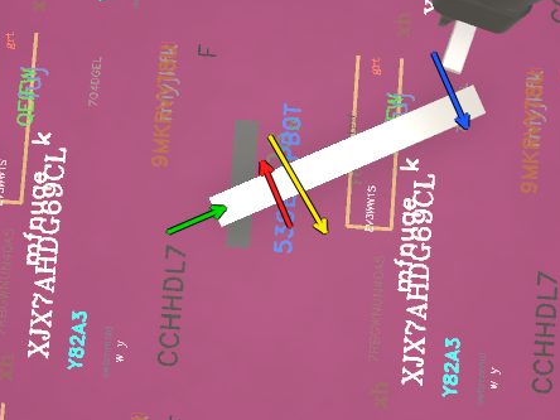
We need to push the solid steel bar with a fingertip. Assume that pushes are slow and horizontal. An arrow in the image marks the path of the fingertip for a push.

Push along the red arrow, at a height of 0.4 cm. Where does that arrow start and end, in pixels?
From (289, 226) to (262, 162)

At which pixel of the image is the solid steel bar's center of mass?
(346, 156)

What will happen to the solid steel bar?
It slides, and turns clockwise by about 15° (seen from above).
